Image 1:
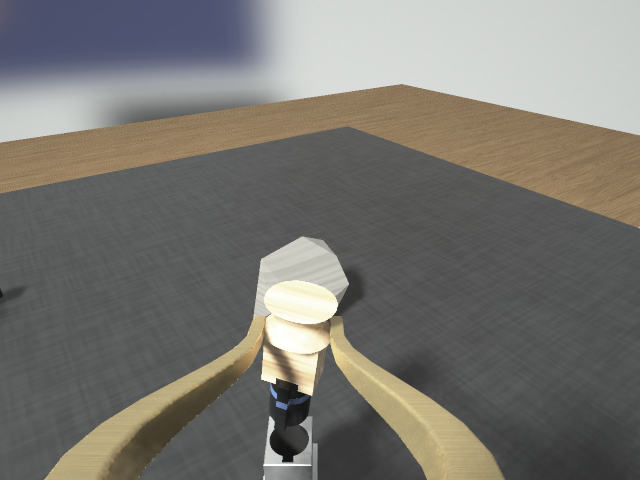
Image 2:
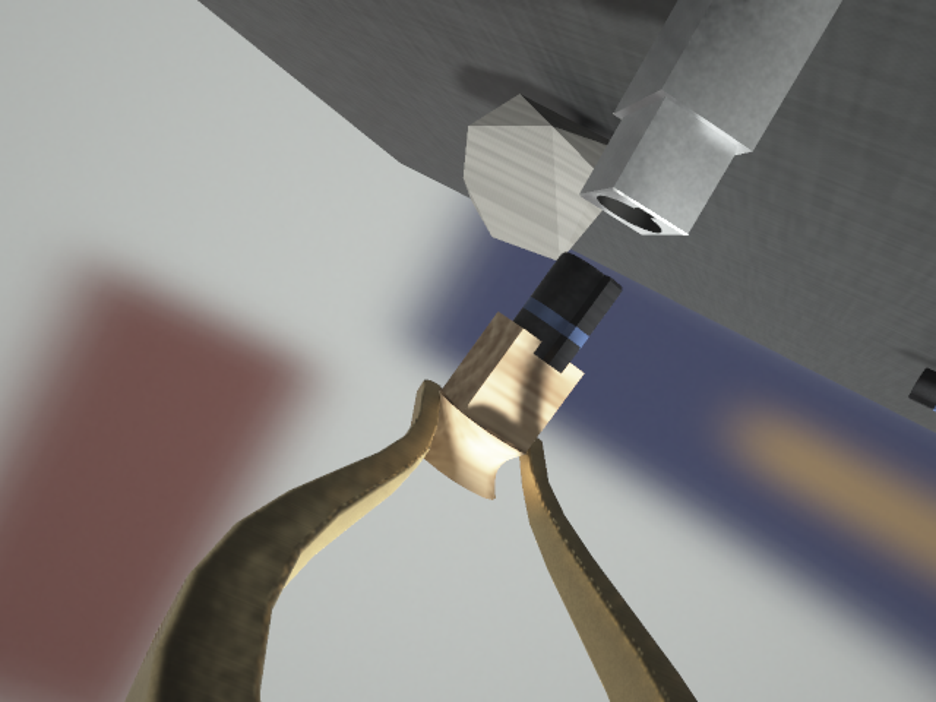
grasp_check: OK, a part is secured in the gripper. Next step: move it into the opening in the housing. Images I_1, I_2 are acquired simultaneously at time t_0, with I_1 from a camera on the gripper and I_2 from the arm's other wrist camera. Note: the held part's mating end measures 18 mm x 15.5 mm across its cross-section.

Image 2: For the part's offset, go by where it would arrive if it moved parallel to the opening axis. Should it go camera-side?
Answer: Yes.
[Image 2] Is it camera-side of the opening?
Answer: No.
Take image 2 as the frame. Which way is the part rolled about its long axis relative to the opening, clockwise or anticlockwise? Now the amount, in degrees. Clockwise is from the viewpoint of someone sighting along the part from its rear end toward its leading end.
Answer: clockwise, 17 degrees
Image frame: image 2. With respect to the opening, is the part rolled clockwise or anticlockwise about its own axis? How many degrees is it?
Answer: clockwise, 17 degrees
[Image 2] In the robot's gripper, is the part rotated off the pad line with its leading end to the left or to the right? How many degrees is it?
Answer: right, 6 degrees
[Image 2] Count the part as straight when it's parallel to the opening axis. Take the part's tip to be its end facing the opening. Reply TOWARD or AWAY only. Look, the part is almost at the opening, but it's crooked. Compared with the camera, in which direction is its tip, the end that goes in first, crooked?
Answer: AWAY
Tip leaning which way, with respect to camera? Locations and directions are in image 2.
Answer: Away from the camera.
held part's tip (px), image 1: [288, 410]
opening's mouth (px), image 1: [289, 439]
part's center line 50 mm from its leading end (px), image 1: [300, 307]
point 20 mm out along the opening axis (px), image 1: [287, 403]
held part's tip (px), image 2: [592, 271]
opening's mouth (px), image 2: [629, 214]
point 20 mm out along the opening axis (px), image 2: [581, 296]
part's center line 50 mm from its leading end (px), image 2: [458, 455]
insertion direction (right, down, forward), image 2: [0.49, -0.87, -0.08]
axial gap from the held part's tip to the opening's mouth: 0.014 m
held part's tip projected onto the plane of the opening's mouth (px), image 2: [625, 214]
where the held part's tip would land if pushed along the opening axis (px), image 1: [289, 435]
